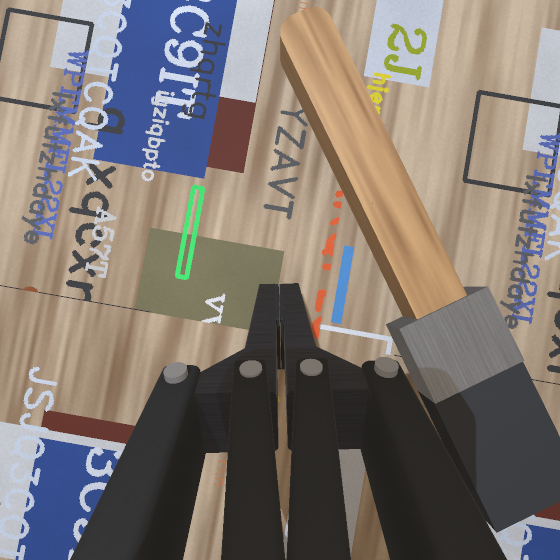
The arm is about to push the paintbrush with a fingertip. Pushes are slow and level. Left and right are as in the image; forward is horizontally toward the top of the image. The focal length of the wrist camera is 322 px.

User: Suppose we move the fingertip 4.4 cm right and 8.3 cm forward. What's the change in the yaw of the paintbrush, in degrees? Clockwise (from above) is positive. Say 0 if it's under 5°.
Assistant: 22

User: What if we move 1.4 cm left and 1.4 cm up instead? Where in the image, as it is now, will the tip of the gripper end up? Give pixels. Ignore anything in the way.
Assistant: (233, 309)

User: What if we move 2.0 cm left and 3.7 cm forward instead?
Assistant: (221, 197)

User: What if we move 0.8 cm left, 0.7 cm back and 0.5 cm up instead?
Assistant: (256, 329)

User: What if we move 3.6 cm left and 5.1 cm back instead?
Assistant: (171, 459)
